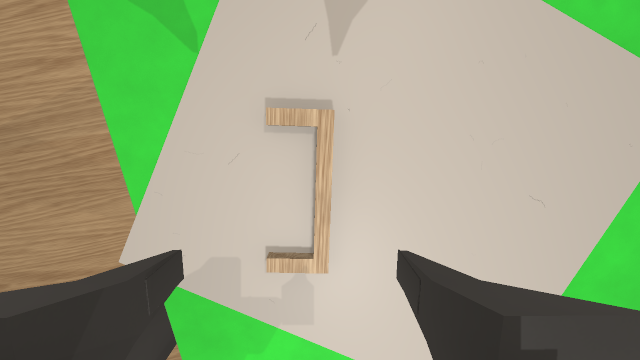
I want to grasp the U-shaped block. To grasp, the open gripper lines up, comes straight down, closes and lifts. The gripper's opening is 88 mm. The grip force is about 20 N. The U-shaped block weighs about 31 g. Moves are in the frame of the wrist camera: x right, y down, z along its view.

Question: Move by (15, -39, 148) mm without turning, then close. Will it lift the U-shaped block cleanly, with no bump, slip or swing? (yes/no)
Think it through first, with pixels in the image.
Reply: Open fingertips: (277, 174) and (367, 175)
Their height above the table: 5 mm
Way in: clear.
The fingers overlap it by 9 mm from their tips.
Width at the pads: 14 mm
Once gripped, the pads press on it head-on.
Weight: about 31 g
Center of mass: (311, 194), 21 mm horizontally from the middle of where it's gripped
The pads can hold that.
Answer: yes

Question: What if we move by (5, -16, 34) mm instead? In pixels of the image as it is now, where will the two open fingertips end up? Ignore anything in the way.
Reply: (225, 213) and (388, 213)

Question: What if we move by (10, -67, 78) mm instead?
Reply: (254, 133) and (379, 134)

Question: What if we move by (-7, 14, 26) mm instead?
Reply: (194, 274) and (368, 274)

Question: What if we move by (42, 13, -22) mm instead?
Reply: (276, 324) and (543, 323)

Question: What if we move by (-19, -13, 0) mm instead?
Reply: (135, 232) and (350, 232)

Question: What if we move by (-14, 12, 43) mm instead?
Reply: (197, 261) and (350, 261)

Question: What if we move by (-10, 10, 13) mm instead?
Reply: (176, 277) and (366, 277)

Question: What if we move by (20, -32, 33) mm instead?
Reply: (251, 185) and (416, 185)
